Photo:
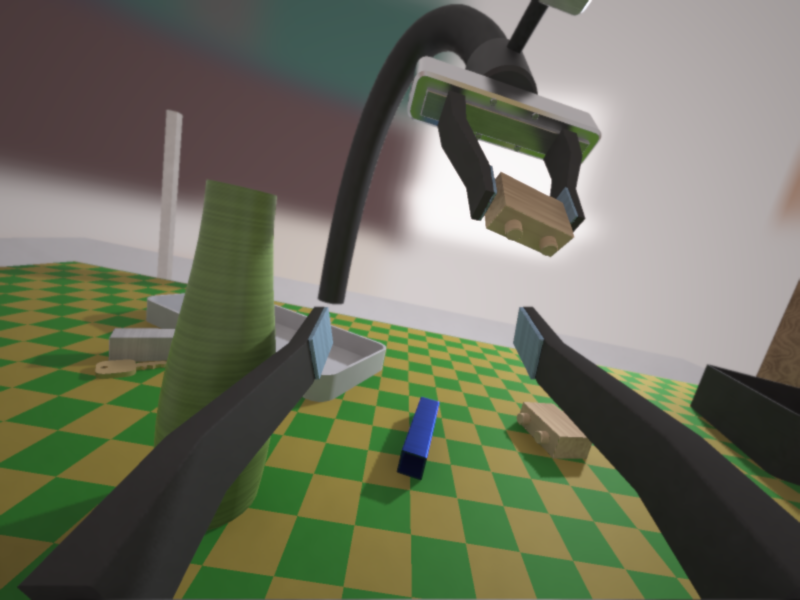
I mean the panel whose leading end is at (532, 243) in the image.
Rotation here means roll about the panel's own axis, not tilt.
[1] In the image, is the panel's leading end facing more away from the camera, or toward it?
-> Toward

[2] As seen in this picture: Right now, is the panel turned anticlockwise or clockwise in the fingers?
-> Clockwise

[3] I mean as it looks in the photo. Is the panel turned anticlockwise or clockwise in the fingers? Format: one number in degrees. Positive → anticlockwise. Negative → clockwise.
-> -9

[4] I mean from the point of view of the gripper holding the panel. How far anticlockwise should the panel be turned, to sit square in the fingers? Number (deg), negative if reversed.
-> -9
